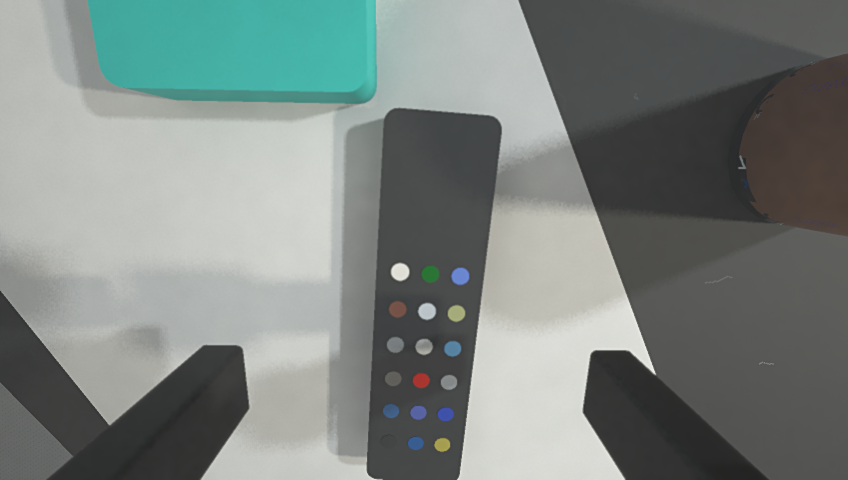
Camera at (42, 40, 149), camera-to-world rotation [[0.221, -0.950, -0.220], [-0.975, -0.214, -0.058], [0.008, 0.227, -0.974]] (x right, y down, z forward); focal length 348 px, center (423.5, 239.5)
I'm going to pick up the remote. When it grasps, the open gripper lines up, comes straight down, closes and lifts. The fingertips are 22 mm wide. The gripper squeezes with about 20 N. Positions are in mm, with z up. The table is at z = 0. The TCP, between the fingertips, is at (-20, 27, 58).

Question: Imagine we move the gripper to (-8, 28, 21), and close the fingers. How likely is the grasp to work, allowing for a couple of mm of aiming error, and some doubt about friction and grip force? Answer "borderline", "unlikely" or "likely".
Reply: unlikely

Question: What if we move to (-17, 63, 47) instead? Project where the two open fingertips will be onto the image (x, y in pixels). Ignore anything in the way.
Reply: (152, 325) and (464, 329)

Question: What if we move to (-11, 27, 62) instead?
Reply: (246, 357) and (599, 361)

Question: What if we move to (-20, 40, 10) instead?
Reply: (272, 301) and (503, 304)

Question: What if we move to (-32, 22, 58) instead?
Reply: (261, 413) and (585, 416)

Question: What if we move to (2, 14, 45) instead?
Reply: (316, 299) and (623, 303)
